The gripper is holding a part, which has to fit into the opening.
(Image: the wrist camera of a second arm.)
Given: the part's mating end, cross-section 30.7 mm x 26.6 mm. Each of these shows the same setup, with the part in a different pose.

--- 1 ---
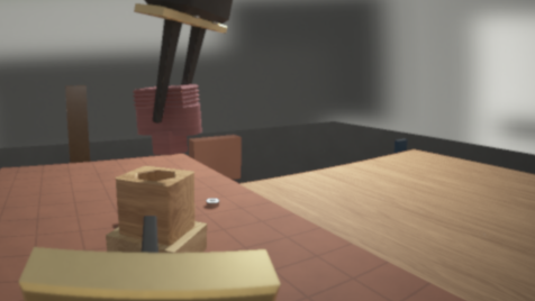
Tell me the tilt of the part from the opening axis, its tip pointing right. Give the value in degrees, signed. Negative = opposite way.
3
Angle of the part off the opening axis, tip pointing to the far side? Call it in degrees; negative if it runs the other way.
0
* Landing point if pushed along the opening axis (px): (171, 176)
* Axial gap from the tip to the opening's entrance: 20.3 mm

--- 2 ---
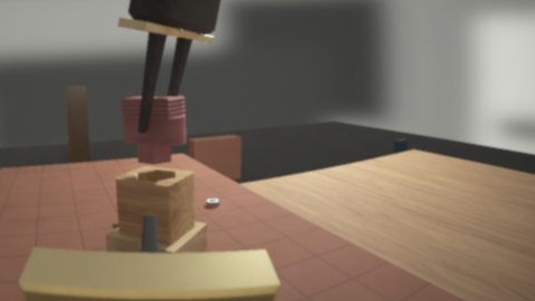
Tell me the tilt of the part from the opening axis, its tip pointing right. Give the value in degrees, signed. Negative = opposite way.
0
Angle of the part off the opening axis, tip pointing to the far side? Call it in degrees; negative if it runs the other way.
0
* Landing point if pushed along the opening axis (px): (155, 175)
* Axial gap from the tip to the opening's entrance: 12.3 mm

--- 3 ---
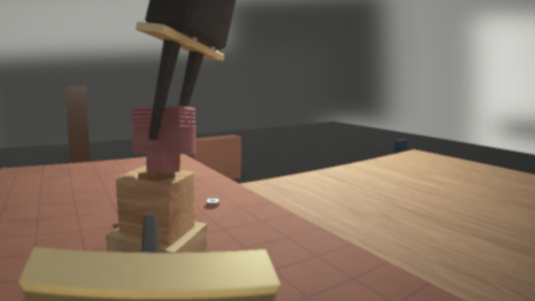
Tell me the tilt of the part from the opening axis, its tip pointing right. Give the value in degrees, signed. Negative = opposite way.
-2
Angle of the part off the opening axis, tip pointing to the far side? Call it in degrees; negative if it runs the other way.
-8
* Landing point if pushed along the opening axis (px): (163, 176)
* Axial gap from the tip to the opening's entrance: 4.2 mm

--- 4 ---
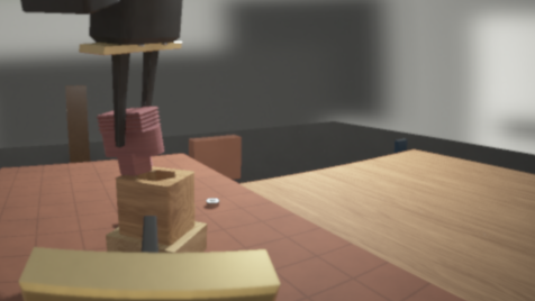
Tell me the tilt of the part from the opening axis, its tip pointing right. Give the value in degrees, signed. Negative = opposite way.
7
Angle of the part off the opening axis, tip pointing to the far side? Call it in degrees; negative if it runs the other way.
2
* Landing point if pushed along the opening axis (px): (137, 172)
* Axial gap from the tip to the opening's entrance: 1.9 mm

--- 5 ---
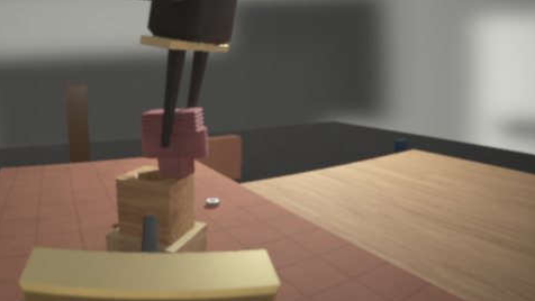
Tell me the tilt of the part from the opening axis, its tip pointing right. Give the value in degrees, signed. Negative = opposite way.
3
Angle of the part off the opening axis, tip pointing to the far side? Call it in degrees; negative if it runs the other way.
1
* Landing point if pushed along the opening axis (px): (176, 174)
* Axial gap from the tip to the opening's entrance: 1.4 mm

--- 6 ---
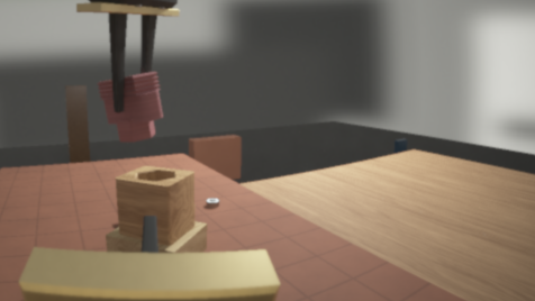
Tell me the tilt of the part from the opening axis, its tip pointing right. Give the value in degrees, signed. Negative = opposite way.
9
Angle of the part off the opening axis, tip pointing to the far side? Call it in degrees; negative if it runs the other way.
1
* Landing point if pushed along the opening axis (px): (139, 173)
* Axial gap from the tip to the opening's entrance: 29.9 mm

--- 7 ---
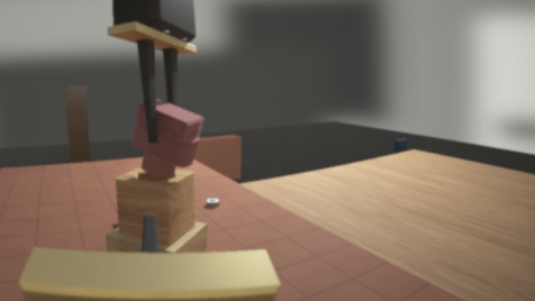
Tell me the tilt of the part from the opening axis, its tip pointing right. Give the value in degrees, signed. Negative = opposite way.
-14
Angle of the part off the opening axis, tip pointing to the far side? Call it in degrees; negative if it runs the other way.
13
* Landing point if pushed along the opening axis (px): (157, 175)
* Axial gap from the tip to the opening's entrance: 5.6 mm

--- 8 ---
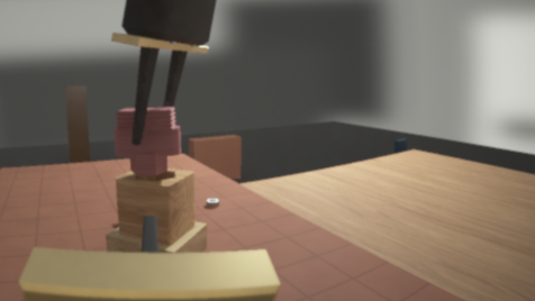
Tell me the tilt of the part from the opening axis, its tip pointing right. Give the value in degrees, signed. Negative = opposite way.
1
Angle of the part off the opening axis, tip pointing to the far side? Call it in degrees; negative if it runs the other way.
0
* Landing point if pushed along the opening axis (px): (149, 175)
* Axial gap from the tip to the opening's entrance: 3.1 mm
